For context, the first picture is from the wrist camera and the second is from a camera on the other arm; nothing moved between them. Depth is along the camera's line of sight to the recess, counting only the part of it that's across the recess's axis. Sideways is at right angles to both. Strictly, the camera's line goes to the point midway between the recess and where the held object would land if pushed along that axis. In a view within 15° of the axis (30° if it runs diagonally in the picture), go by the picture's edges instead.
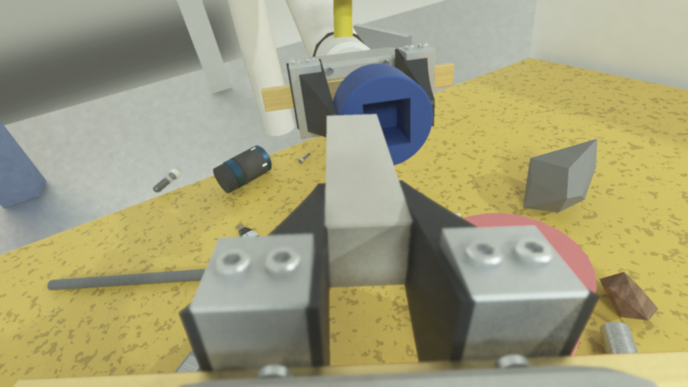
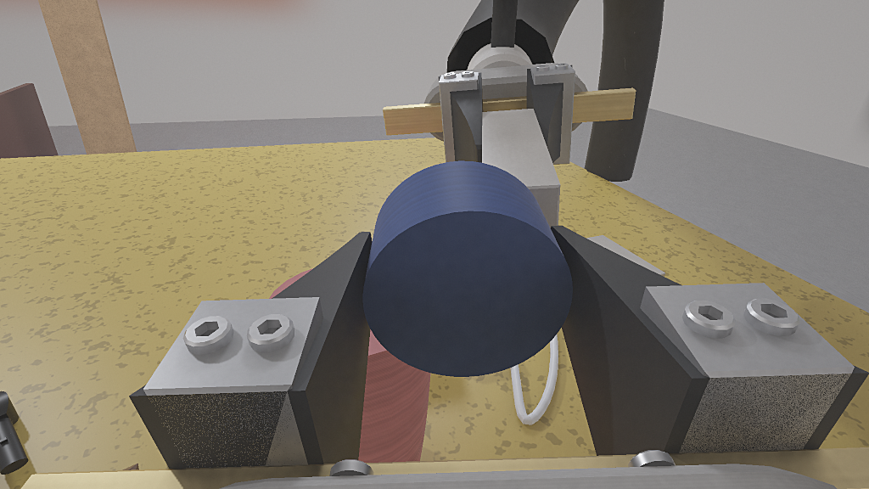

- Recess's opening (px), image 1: (387, 124)
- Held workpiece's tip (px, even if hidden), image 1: (352, 137)
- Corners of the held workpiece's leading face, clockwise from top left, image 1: (328, 116), (374, 115), (374, 157), (330, 158)
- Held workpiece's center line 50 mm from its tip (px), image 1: (360, 199)
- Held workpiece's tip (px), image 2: (520, 221)
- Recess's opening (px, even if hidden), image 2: (458, 239)
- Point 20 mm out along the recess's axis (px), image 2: (453, 204)
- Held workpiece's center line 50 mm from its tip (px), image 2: (511, 157)
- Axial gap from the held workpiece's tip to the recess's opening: 9 mm
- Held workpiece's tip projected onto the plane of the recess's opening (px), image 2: (526, 237)
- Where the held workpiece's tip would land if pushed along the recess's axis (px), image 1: (348, 130)
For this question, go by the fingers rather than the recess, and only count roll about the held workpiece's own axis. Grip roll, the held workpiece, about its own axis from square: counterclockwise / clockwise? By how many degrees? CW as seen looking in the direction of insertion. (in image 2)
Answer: 0 degrees
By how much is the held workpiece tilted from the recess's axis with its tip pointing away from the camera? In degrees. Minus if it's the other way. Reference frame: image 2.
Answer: -2
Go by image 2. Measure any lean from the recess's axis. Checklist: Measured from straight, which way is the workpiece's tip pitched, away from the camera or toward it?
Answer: The tip is pitched 2° toward the camera.
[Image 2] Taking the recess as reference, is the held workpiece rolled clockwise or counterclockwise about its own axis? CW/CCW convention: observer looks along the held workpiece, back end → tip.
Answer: Clockwise
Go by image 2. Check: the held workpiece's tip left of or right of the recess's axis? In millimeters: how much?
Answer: Right, 17 mm
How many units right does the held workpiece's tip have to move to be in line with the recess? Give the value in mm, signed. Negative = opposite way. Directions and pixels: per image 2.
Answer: -17
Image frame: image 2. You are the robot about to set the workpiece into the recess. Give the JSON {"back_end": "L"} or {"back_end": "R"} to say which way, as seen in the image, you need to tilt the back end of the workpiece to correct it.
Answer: {"back_end": "L"}
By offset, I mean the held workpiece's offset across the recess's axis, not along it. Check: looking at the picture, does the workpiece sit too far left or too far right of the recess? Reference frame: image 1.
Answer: Too far left
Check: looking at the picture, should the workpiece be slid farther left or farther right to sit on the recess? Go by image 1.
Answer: Farther right
